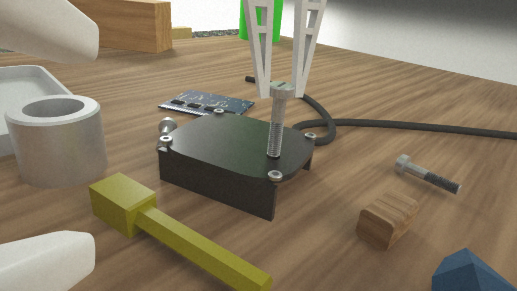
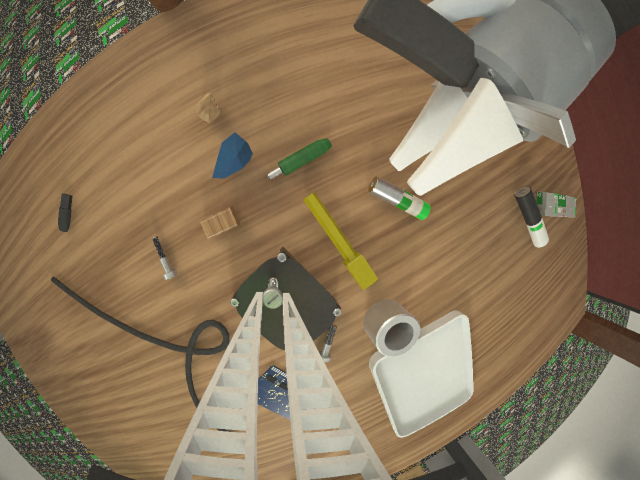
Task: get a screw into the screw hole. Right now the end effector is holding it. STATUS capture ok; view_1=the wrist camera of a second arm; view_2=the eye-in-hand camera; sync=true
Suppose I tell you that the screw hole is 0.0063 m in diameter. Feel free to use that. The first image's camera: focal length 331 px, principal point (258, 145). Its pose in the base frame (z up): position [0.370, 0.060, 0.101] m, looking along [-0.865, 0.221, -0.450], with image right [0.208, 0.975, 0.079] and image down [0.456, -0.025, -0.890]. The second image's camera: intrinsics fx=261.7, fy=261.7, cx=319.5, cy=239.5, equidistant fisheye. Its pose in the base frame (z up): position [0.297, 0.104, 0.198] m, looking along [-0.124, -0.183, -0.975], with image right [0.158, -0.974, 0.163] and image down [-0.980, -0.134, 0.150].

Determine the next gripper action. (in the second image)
It's lined up and straight, so push it straight in.
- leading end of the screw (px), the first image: (273, 154)
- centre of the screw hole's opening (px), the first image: (273, 156)
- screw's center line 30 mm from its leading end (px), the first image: (281, 90)
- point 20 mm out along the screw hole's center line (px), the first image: (278, 115)
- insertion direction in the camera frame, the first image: [-0.08, 0.89, 0.45]
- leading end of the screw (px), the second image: (273, 281)
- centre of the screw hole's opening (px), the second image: (273, 281)
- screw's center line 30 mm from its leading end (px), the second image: (272, 297)
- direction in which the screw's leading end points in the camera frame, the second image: [-0.16, -0.15, 0.98]
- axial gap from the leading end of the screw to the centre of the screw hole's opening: 1 mm
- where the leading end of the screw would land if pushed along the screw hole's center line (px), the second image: (273, 281)
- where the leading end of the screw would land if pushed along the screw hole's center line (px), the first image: (273, 156)
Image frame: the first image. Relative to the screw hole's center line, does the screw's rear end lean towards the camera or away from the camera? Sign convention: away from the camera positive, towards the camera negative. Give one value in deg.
0
